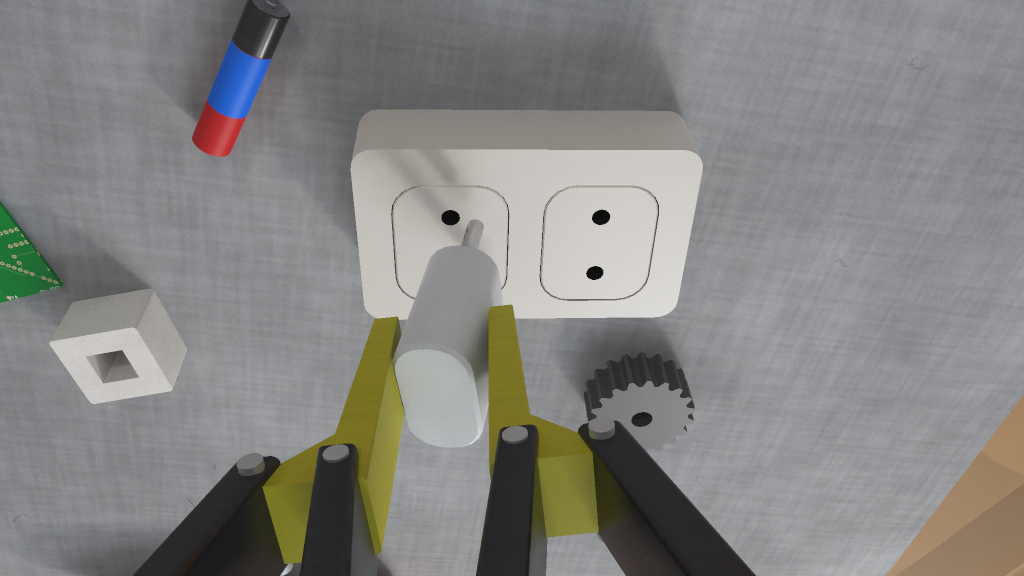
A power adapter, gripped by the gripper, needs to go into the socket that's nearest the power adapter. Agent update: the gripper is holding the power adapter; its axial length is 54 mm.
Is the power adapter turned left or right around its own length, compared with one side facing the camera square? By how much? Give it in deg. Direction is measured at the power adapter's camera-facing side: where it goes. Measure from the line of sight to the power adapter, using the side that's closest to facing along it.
left, 20 degrees
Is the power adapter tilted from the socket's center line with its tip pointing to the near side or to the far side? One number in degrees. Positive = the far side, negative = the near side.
-1
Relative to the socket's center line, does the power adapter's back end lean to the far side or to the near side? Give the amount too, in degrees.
far side, 1 degree
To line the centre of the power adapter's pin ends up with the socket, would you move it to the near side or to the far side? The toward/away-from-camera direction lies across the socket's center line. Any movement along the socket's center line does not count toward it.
far side
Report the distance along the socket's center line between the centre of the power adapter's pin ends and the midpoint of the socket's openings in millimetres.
5.6 mm
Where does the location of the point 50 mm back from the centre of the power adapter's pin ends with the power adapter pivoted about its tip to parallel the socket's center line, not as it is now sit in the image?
[484, 385]
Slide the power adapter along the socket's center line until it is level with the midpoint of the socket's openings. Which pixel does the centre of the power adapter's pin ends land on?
[480, 242]
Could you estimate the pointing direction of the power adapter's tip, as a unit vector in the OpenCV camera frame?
[0.14, -0.63, 0.77]
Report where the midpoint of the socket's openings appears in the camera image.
[451, 246]
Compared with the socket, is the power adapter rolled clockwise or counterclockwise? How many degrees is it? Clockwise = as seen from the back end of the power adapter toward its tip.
counterclockwise, 7 degrees
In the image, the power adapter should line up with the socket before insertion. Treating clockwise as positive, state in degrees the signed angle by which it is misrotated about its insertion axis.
-7°
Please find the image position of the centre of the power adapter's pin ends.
[480, 254]
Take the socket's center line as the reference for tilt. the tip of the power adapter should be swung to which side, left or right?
left
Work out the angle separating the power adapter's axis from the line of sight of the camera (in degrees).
39 degrees
